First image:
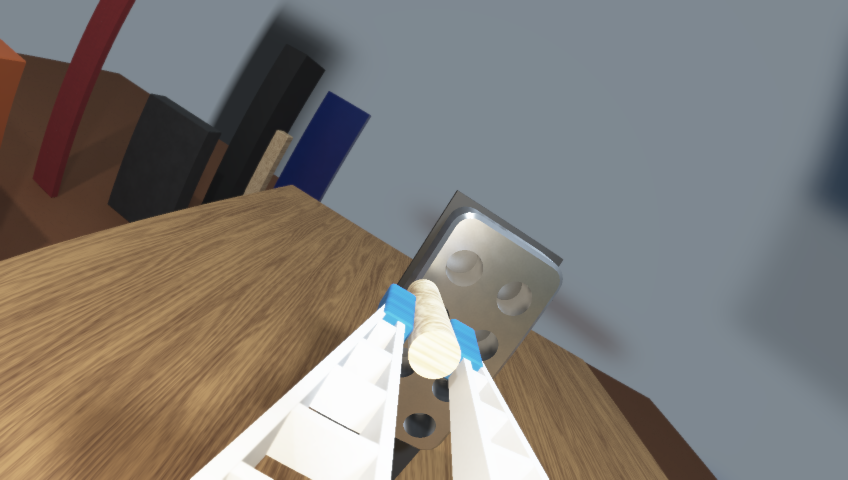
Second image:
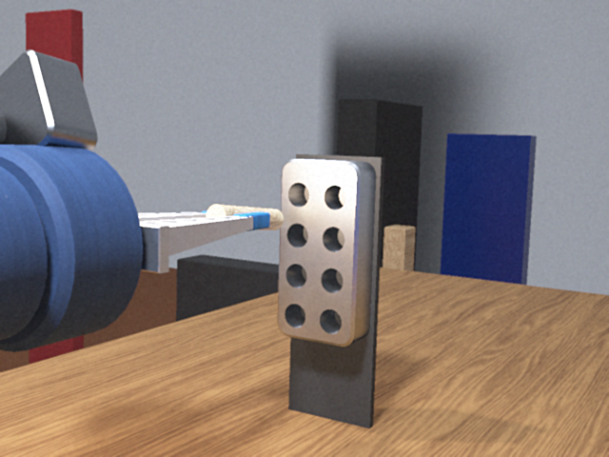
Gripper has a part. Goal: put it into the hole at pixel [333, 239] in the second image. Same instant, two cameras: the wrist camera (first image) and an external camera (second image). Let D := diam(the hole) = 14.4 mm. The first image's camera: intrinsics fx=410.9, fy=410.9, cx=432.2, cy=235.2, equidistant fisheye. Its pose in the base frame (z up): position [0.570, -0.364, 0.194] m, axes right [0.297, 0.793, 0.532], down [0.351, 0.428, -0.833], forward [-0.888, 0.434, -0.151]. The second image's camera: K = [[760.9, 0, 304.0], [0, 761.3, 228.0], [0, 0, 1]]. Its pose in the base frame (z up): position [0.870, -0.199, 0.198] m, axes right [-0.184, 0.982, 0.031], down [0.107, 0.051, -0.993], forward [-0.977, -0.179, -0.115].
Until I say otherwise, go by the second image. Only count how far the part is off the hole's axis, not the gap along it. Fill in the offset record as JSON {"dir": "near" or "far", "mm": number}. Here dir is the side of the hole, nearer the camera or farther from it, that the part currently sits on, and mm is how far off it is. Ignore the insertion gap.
{"dir": "far", "mm": 30.2}
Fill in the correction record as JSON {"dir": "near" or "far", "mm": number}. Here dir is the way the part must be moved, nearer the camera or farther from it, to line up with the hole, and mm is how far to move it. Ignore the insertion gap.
{"dir": "near", "mm": 30.2}
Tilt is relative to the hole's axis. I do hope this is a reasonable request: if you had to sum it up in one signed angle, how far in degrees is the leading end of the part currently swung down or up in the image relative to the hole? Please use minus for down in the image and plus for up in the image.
-6°
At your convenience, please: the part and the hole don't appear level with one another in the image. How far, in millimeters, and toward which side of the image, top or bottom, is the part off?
Toward the top, 16.5 mm
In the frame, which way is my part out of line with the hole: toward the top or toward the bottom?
top
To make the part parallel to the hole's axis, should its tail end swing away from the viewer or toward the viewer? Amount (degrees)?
away, 2 degrees
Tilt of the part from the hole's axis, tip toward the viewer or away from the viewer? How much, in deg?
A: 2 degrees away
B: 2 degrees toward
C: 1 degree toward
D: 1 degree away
A
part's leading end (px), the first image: (422, 295)
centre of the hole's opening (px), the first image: (480, 345)
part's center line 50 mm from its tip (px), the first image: (432, 345)
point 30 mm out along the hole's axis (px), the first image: (491, 383)
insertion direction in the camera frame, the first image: [-0.01, -0.18, 0.98]
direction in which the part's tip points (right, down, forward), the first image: [-0.07, -0.10, 0.99]
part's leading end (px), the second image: (274, 219)
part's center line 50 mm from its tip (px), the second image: (223, 216)
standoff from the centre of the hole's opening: 10.3 mm
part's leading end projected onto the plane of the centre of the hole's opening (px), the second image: (284, 218)
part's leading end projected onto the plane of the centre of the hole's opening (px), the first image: (423, 286)
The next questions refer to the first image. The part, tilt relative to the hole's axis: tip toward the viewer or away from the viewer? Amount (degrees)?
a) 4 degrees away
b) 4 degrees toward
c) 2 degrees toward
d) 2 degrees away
a
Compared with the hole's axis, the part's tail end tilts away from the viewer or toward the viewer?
toward
